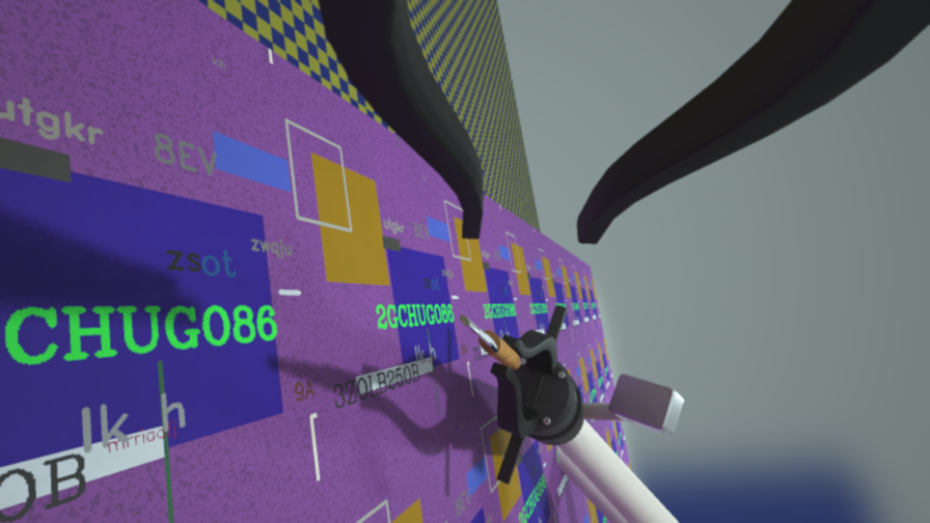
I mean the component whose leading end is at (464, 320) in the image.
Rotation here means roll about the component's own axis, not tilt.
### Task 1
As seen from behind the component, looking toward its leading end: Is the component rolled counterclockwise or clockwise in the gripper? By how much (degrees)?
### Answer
28.7° counterclockwise
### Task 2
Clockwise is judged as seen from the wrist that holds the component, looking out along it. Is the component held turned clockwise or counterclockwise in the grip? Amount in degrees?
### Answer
28.7° counterclockwise
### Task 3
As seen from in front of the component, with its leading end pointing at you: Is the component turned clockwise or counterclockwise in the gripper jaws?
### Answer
clockwise
